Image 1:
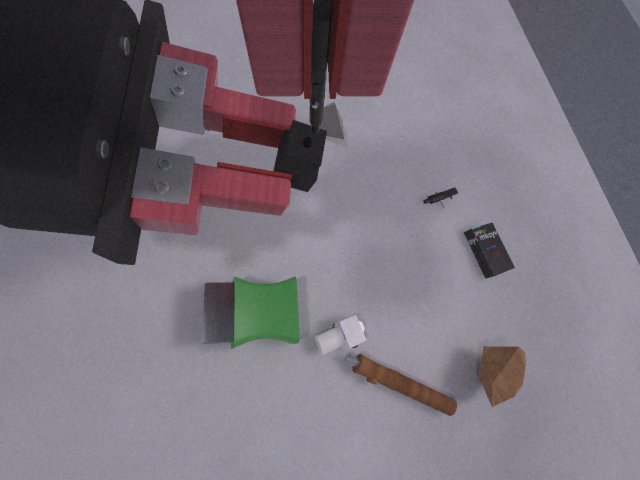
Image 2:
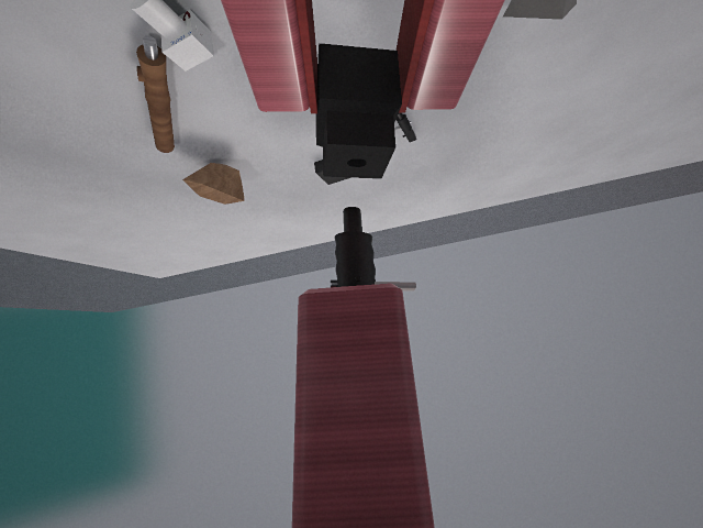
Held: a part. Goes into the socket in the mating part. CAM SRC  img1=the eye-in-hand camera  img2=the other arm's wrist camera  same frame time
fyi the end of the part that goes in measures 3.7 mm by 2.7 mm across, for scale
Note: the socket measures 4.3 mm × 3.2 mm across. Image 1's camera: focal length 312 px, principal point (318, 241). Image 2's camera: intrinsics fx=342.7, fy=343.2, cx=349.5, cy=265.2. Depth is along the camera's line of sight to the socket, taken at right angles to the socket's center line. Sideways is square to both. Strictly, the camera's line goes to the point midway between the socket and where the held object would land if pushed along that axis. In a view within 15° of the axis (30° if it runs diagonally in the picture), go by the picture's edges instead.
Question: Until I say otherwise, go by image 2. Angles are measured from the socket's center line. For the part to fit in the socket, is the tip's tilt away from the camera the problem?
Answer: Yes
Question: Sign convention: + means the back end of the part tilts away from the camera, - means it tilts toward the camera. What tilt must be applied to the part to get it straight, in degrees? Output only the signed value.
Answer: +14.8
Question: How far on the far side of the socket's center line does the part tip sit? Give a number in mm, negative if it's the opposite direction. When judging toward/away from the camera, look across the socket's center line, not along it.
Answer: -0.3
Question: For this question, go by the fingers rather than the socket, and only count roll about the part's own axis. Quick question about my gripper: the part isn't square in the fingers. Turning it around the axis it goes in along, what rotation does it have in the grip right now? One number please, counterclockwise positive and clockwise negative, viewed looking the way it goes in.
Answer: -10.0°
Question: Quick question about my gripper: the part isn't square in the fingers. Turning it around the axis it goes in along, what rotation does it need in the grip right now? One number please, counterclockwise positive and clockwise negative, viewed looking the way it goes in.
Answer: 10.0°
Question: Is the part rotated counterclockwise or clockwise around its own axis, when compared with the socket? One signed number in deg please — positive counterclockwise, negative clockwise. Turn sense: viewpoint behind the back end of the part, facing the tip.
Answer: 1.0
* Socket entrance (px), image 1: (307, 142)
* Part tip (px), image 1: (315, 128)
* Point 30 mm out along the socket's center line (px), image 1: (337, 84)
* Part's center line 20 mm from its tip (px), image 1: (318, 82)
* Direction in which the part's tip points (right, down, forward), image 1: [-0.04, 0.23, 0.97]
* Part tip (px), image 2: (351, 210)
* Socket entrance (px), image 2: (357, 163)
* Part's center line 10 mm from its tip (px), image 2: (354, 252)
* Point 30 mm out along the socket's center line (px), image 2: (362, 301)
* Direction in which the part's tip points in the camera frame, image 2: [-0.05, -0.87, 0.49]
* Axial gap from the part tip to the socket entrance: 11.1 mm
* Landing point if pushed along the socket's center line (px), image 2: (350, 162)
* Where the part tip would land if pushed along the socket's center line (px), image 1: (306, 146)
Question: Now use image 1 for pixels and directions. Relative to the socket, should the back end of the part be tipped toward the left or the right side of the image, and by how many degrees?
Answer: Toward the right side, 14.1 degrees
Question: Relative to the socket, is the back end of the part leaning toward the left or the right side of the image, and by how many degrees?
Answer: Toward the left side, 14.1 degrees
